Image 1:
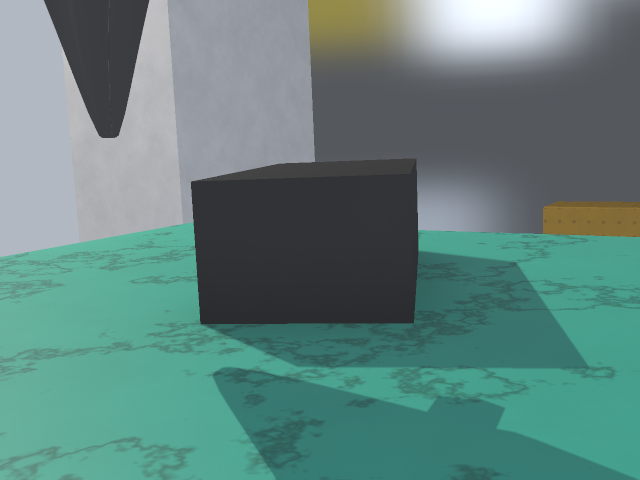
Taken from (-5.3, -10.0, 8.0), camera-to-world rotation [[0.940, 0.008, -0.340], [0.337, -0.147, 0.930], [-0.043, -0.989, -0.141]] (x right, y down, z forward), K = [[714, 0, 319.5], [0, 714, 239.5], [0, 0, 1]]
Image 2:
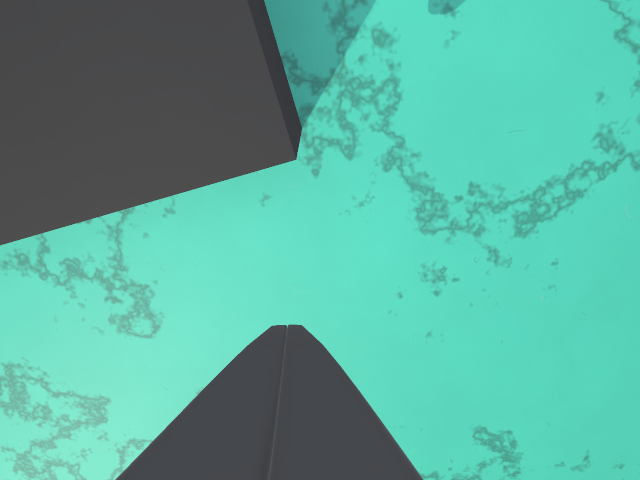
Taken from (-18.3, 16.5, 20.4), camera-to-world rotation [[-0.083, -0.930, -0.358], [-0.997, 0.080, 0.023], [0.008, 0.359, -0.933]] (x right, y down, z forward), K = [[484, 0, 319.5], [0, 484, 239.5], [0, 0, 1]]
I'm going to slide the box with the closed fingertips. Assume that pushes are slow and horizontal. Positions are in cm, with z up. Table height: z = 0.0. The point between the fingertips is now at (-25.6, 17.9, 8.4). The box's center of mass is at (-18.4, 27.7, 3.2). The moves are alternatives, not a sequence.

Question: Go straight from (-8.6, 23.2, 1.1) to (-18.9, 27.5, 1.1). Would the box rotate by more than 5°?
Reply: Yes.

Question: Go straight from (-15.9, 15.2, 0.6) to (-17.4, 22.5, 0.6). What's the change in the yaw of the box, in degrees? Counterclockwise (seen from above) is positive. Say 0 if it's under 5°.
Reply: 0

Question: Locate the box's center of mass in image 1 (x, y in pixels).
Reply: (330, 224)

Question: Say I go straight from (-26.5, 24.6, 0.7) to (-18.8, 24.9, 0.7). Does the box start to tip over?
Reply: No

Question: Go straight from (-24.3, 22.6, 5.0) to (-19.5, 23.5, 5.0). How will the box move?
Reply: It slides, and turns counterclockwise by about 15° (seen from above).

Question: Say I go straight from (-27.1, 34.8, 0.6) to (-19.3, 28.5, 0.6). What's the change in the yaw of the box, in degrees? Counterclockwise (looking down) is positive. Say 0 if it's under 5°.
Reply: -15

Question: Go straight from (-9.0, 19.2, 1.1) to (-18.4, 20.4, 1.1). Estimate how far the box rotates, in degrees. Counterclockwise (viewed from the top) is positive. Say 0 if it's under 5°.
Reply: -28

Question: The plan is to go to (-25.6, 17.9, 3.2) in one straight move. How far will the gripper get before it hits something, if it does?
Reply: All the way

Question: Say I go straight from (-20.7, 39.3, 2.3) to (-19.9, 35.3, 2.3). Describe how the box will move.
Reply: It slides along with almost no turn.

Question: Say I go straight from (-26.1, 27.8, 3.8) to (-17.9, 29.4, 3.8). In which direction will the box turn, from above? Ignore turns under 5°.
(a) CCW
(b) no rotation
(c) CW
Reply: c

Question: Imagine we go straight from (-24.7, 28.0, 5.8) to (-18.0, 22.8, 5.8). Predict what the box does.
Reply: It slides, and turns counterclockwise by about 20° (seen from above).

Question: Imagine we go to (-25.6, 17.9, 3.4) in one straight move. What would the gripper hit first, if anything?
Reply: Nothing

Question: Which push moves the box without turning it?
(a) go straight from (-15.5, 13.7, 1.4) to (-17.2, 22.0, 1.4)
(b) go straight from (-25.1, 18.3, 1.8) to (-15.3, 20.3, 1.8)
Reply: (a)
